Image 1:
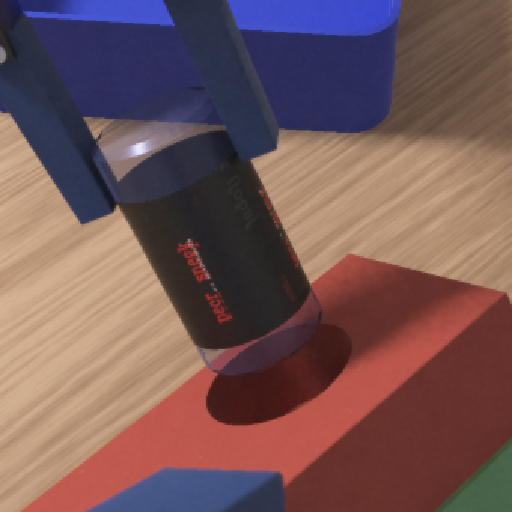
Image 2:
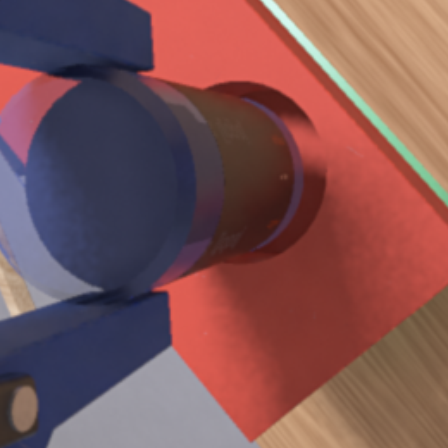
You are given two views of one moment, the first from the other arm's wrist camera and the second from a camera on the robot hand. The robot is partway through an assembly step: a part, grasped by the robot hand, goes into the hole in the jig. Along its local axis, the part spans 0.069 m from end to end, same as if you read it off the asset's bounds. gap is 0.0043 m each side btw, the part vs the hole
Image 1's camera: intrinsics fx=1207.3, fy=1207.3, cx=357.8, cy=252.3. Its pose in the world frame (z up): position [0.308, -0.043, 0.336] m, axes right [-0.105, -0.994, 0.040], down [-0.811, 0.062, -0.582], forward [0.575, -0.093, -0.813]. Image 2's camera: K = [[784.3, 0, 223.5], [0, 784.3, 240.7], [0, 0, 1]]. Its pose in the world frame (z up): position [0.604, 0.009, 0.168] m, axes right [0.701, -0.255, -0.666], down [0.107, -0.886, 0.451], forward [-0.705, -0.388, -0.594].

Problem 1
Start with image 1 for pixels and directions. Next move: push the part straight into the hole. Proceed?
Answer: Yes. It's lined up and straight, so slide it straight in.
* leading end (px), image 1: (265, 339)
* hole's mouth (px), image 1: (278, 372)
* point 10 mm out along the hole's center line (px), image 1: (263, 343)
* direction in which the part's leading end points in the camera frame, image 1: [0.37, 0.82, 0.44]
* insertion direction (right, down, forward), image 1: [0.38, 0.82, 0.44]
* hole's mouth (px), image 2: (236, 173)
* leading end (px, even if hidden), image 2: (229, 176)
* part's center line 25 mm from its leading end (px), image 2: (189, 179)
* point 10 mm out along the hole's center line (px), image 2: (222, 174)
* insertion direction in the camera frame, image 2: [0.32, -0.09, 0.94]
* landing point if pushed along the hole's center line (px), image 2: (243, 175)
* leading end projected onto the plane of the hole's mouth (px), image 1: (280, 368)
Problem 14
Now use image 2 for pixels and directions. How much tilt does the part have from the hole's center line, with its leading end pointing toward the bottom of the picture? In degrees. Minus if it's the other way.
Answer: 0
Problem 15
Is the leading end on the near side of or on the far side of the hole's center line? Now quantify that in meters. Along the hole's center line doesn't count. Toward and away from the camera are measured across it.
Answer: 0.0016 m to the near side
